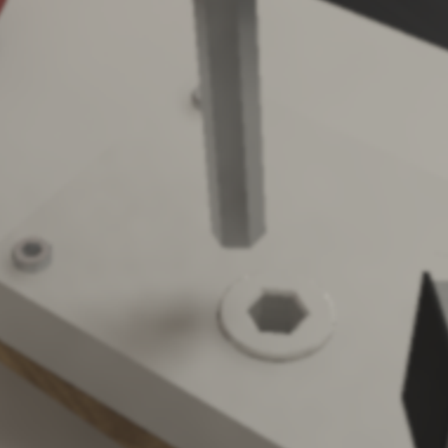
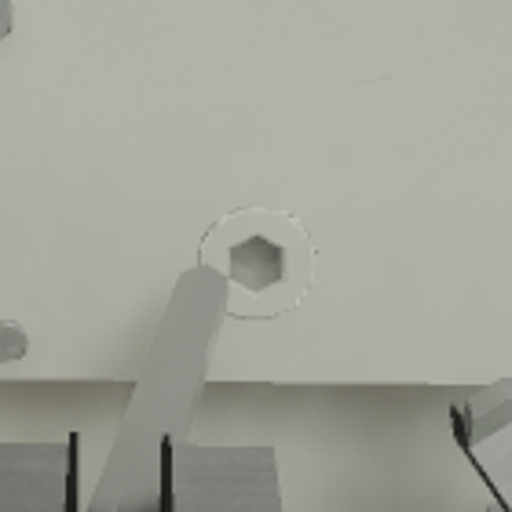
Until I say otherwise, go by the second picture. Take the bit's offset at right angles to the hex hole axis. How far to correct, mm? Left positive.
-6 mm
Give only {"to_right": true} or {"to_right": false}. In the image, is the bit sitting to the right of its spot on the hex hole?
{"to_right": false}
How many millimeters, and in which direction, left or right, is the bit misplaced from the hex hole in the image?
6 mm, left
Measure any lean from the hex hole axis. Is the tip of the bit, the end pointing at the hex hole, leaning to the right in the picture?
Yes
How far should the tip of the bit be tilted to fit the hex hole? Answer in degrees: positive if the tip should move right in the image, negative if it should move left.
-6.6°
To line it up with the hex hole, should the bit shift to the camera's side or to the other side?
the other side
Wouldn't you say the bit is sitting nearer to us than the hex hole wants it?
Yes
